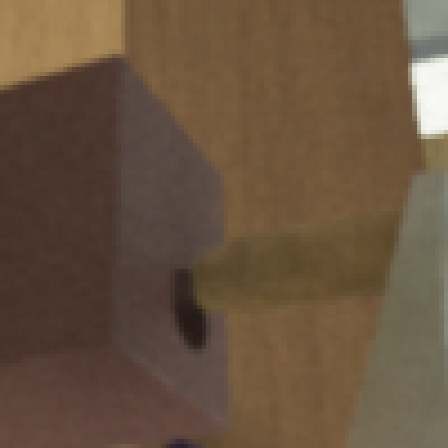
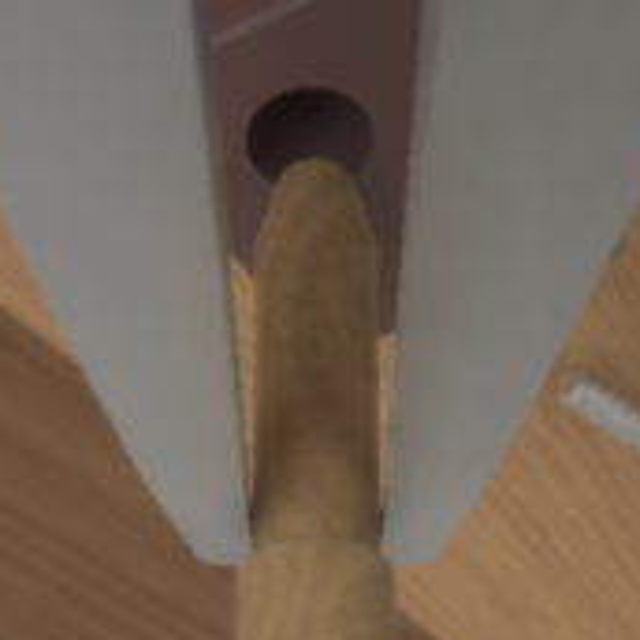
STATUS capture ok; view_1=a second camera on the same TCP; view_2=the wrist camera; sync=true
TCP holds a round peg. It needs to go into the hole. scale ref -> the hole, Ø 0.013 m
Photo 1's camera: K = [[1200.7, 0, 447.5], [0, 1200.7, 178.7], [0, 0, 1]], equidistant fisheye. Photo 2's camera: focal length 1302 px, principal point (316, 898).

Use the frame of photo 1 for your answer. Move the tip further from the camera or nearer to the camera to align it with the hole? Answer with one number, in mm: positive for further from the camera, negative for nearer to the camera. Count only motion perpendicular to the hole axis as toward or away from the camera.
-3.6

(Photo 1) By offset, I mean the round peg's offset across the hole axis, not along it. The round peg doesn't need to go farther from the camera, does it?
No, it doesn't.

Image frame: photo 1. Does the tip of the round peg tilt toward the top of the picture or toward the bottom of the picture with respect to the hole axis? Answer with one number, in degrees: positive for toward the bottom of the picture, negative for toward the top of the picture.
-1.7

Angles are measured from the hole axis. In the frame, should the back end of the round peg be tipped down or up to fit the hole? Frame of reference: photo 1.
up

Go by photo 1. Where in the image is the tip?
(201, 285)

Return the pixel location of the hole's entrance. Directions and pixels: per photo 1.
(190, 310)

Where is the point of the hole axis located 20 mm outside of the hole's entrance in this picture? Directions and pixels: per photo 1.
(314, 283)

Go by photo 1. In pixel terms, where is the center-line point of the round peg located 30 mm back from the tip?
(391, 250)

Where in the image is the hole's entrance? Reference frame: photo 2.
(309, 141)

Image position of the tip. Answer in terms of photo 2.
(316, 189)

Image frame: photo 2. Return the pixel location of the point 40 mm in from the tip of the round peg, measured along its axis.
(316, 546)

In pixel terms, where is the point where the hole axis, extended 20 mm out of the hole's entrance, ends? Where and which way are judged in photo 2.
(317, 318)

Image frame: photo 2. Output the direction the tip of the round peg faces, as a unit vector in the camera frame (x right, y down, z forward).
[0.00, -0.97, 0.22]

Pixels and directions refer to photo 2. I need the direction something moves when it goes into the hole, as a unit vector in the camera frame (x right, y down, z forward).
[-0.04, -0.97, 0.22]

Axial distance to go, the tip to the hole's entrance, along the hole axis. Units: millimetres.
1.3 mm

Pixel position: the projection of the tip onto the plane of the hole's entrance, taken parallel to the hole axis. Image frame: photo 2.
(315, 178)

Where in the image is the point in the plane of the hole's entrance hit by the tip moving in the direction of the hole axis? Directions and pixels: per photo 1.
(193, 286)

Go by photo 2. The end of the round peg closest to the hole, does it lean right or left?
It leans right.
